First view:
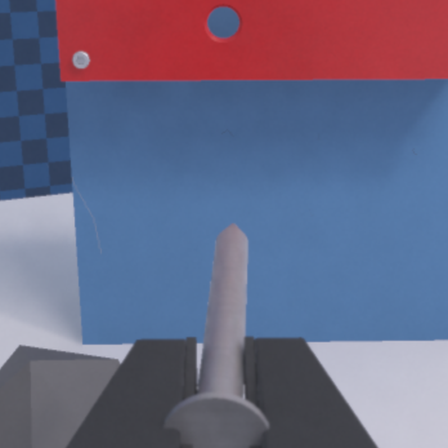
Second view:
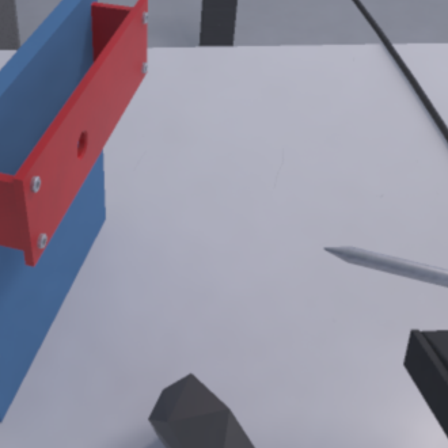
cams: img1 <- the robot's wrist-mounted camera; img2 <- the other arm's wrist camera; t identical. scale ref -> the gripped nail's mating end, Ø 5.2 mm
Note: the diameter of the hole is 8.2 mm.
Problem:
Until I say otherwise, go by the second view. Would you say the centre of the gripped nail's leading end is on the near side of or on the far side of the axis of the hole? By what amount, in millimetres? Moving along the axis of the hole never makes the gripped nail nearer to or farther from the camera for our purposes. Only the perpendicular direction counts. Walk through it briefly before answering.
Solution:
Tip at (323, 248), hole at (82, 145)
Gap along the axis ≈ 78.4 mm
Pushed straight in, it lands at (86, 199)
Its miss has a component of 14.7 px to the far side
Scale that way ≈ 0.92 px/mm
Offset = 14.7 / 0.92 = 16.0 mm
Answer: 16.0 mm to the far side

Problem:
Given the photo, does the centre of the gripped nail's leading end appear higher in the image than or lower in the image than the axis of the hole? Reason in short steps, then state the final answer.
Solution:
Tip at (323, 248), hole at (82, 145)
Gap along the axis ≈ 78.4 mm
Pushed straight in, it lands at (86, 199)
Its miss has a component of 52.4 px toward the bottom of the picture
Scale that way ≈ 3.06 px/mm
Offset = 52.4 / 3.06 = 17.1 mm
Answer: Lower

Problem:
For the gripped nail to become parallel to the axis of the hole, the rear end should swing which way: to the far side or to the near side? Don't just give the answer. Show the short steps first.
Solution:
If it were straight, the gripped nail would be seen about 92° from end-on
It's seen about 90° from end-on
Its rear end leans 92 - 90 = 2° to the near side, so its tip points to the far side
Answer: Far side

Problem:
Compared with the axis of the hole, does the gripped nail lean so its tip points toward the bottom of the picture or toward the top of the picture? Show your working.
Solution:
Tip at (323, 248)
30 mm back along its center line: (426, 273)
If it were straight, that would be at (426, 269)
The difference has a component of 3.6 px toward the bottom of the picture
At about 3.35 px/mm, that's 3.6 / 3.35 = 1.1 mm
Its rear end leans asin(1.1 / 30) = 2° that way, so its tip points toward the top of the picture
Answer: Up
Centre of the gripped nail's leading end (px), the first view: (233, 225)
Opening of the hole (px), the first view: (223, 23)
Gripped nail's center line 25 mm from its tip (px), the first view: (228, 290)
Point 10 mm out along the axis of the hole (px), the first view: (223, 29)
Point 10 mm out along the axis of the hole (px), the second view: (112, 150)
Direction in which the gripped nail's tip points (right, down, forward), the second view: [-0.93, -0.23, 0.29]
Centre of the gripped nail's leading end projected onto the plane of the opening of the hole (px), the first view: (227, 114)
